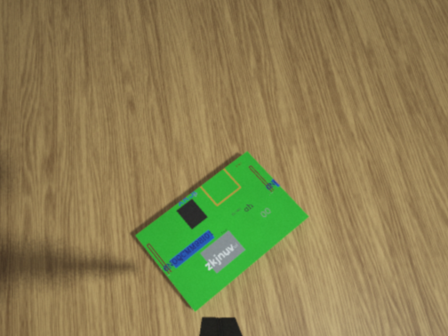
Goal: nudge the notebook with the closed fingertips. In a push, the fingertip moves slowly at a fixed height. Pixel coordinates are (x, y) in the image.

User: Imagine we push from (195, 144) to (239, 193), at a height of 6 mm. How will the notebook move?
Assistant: It slides, and turns clockwise by about 20° (seen from above).
